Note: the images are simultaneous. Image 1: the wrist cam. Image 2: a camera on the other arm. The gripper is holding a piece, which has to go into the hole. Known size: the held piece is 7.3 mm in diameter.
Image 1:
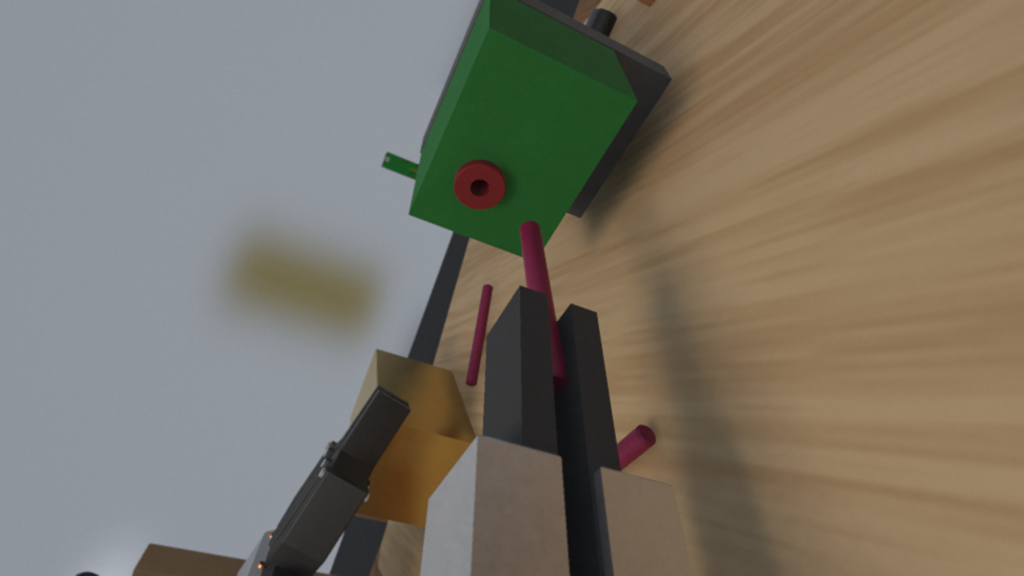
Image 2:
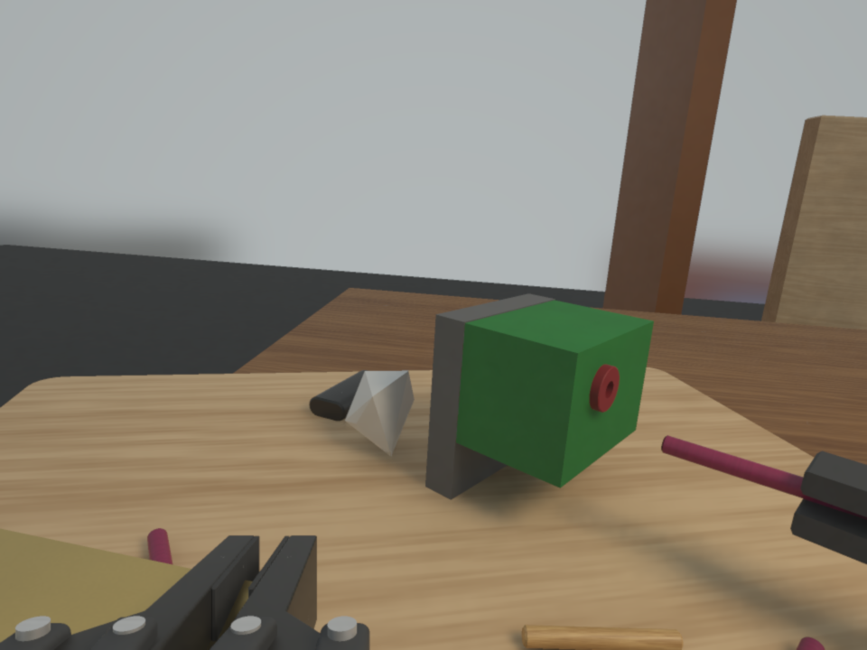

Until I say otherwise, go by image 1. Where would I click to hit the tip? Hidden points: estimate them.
(529, 228)
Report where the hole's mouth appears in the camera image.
(479, 188)
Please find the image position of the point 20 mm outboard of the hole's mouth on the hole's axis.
(478, 217)
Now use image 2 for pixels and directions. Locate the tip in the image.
(663, 443)
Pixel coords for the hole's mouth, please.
(609, 389)
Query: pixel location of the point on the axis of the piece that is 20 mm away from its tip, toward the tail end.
(717, 460)
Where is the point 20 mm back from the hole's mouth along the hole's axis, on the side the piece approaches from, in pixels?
(658, 404)
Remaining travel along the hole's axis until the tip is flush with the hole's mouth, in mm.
23.1 mm
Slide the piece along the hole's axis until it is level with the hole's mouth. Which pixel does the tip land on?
(608, 424)
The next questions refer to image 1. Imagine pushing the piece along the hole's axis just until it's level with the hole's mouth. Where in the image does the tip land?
(527, 194)
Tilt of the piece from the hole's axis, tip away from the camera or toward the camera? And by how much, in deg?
3° away
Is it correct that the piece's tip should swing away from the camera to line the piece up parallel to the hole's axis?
No
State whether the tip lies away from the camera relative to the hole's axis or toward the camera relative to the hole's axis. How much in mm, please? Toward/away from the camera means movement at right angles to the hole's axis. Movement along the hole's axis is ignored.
3.1 mm away
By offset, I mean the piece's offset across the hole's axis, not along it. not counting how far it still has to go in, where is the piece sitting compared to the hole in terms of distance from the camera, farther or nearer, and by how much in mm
farther, 3.1 mm
